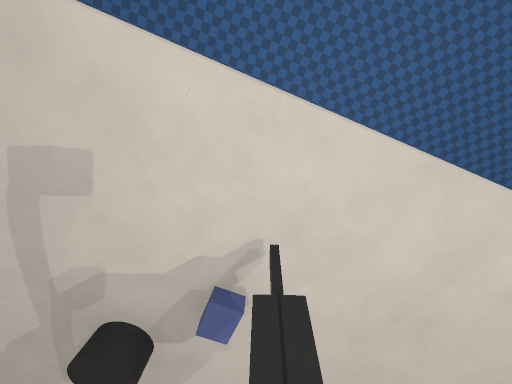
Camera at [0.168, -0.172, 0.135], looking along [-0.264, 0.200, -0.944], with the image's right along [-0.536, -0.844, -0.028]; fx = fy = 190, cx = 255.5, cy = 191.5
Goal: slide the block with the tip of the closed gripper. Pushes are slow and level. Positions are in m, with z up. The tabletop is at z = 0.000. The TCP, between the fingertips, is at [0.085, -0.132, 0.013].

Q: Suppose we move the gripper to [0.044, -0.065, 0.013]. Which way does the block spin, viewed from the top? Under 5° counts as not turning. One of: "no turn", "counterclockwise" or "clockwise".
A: clockwise

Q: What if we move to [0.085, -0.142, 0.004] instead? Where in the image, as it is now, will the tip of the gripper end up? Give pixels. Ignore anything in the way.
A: [284, 239]
